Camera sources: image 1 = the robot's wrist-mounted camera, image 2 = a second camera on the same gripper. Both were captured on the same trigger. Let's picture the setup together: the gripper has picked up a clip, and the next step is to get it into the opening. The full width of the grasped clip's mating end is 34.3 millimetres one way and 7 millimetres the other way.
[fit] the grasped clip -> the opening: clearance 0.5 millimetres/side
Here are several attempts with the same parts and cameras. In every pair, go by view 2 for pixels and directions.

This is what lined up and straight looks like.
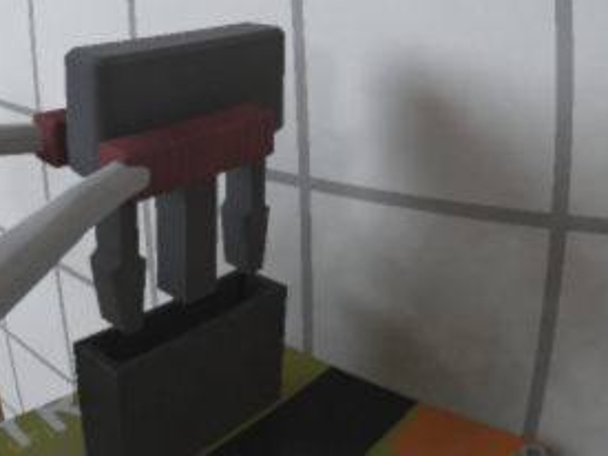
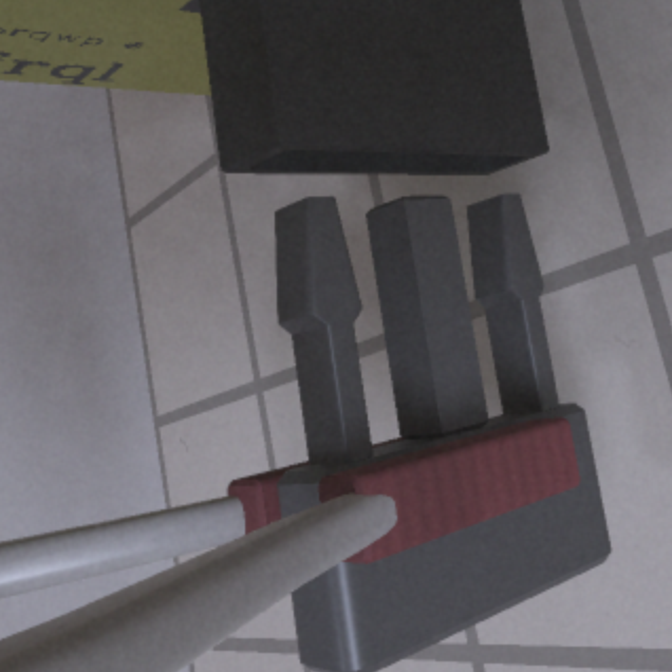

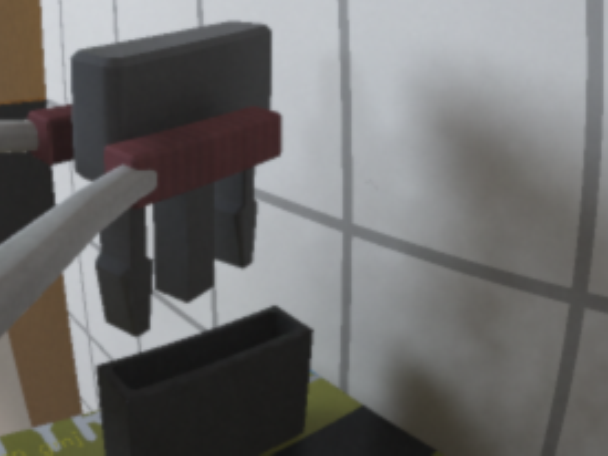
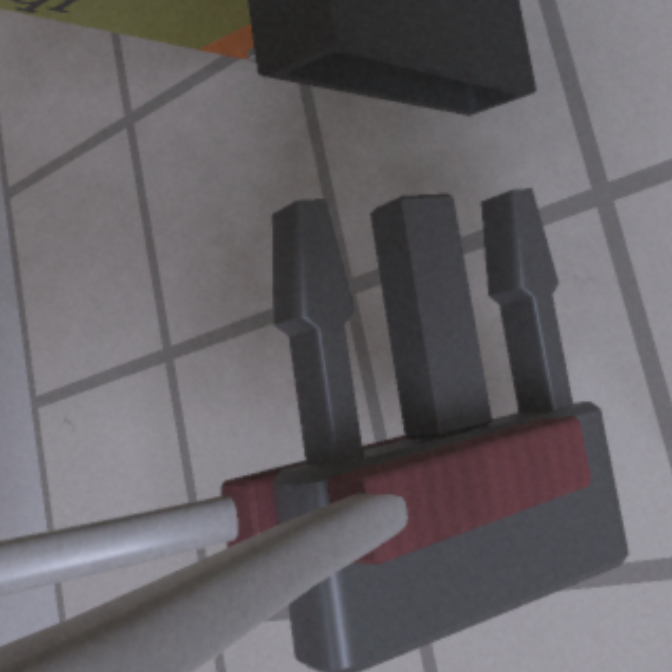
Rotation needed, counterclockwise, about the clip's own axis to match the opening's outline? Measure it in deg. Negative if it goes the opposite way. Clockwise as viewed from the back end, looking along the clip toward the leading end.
-20

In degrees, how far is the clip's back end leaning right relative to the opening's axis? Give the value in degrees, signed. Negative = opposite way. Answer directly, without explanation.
0

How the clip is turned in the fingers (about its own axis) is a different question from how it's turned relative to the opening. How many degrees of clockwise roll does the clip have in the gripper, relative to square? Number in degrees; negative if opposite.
-8

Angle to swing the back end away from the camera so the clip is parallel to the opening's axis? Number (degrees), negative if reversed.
0
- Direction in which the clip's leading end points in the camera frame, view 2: [-0.17, -0.97, 0.18]

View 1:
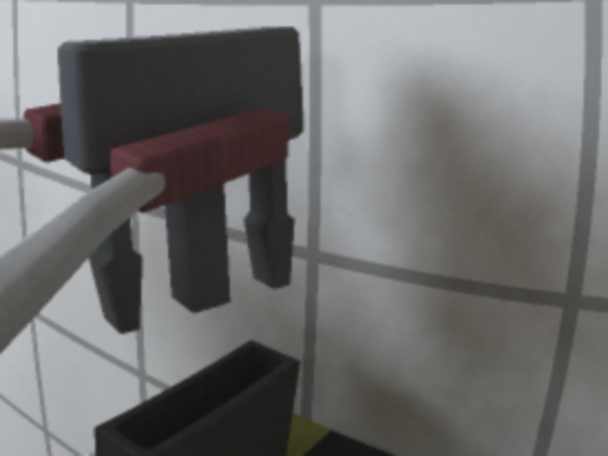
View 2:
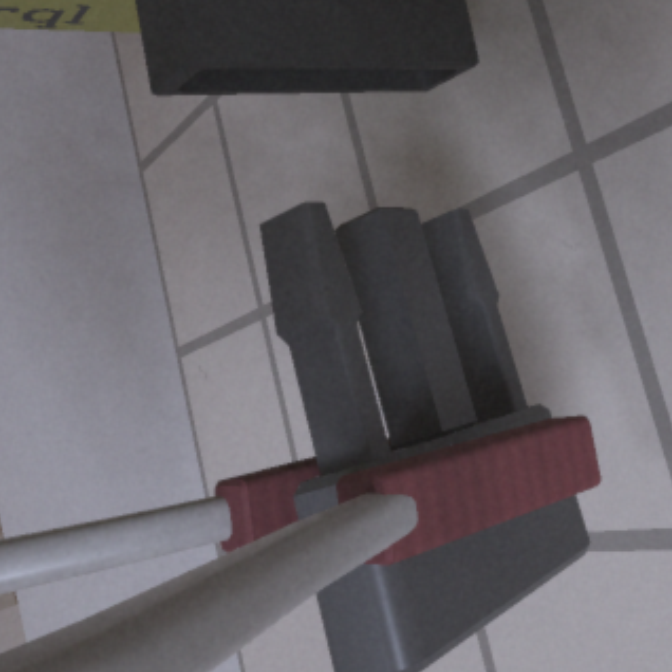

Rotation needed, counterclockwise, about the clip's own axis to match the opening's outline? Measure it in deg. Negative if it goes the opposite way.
19

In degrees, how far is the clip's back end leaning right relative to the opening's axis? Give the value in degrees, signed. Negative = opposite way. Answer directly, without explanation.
4

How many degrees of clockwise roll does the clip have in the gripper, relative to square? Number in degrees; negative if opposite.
14

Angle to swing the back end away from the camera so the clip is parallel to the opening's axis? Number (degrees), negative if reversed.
7
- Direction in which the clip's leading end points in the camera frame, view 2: [-0.29, -0.93, 0.23]
